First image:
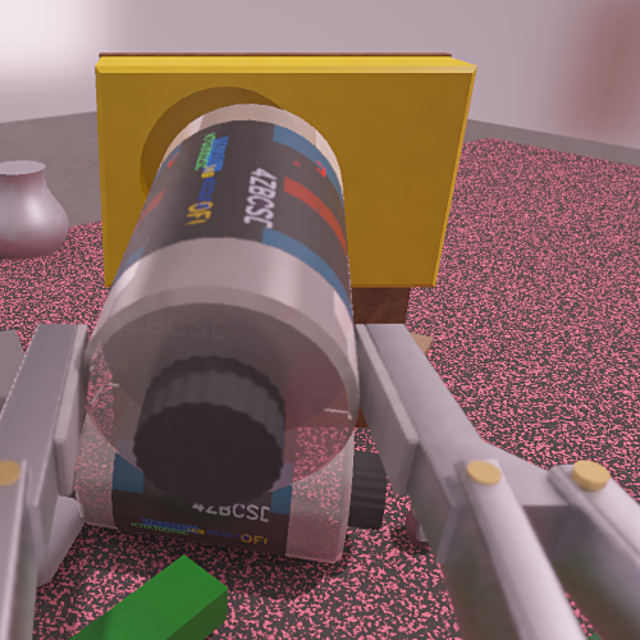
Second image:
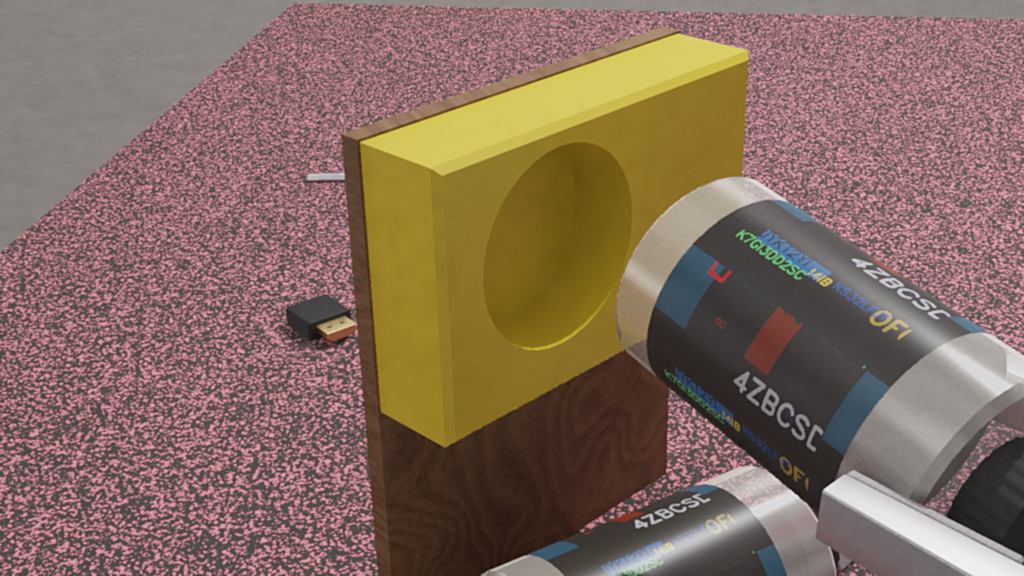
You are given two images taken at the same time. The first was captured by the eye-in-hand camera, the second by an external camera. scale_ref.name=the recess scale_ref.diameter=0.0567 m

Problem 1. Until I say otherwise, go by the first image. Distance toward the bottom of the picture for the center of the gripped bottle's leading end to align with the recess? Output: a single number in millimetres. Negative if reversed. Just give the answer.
5
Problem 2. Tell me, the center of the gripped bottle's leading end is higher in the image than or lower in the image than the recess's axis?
Higher
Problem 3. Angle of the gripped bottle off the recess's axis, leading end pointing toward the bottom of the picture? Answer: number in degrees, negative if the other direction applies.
-10.0
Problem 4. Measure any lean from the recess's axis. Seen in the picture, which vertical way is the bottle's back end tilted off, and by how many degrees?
Down, 10.0°
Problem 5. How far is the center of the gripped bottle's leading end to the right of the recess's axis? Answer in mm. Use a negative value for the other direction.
4
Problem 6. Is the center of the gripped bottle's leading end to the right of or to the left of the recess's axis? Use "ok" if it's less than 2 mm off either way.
Right
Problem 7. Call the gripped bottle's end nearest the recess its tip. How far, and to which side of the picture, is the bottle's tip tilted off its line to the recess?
9.2° to the right
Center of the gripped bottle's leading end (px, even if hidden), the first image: (248,191)
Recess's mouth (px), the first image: (222,173)
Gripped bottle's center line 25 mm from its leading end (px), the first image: (241,235)
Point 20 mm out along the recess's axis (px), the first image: (227,190)
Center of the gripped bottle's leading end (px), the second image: (694,269)
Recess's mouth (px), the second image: (561,247)
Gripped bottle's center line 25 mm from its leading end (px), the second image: (765,322)
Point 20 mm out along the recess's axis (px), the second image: (618,270)
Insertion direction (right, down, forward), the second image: [-0.70, -0.30, 0.64]
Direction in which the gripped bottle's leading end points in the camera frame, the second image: [-0.57, -0.50, 0.65]
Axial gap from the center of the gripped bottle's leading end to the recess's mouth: 40 mm
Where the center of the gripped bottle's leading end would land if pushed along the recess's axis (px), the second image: (572,223)
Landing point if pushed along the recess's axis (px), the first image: (235,157)
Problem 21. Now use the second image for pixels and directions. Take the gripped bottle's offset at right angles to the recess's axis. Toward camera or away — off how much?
1 mm away from the camera.
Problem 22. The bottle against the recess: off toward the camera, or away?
away
